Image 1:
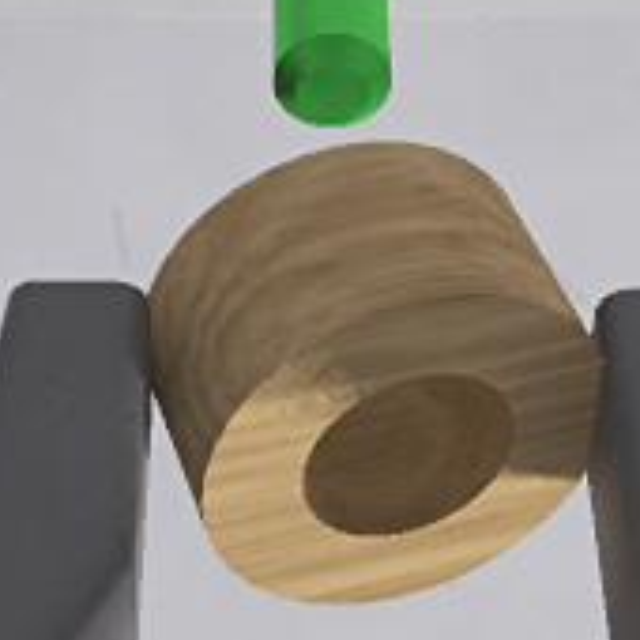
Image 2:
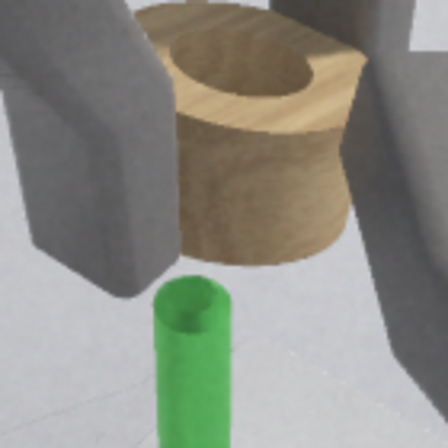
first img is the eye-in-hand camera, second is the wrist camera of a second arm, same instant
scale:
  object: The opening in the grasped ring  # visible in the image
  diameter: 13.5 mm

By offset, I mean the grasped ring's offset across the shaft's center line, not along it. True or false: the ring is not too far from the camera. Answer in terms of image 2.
True
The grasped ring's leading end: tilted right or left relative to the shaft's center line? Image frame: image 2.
left
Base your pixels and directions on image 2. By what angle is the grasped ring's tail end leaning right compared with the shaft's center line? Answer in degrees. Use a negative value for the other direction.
10
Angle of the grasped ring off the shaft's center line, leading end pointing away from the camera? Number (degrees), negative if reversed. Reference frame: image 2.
-14
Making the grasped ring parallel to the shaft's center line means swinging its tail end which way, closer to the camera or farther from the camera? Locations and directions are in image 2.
closer
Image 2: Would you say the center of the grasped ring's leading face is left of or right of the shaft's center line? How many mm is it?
right, 2.2 mm
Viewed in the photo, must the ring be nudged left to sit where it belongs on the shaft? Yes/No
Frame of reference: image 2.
Yes
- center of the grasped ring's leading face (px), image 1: (333, 299)
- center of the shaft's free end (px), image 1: (332, 95)
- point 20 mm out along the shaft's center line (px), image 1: (337, 295)
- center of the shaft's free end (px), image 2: (192, 294)
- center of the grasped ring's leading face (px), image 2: (213, 192)
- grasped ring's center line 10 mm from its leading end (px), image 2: (232, 103)
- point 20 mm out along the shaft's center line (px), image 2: (190, 158)
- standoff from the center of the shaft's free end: 17.2 mm
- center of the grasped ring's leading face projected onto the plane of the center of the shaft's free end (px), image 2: (213, 308)
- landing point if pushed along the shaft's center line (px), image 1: (329, 129)
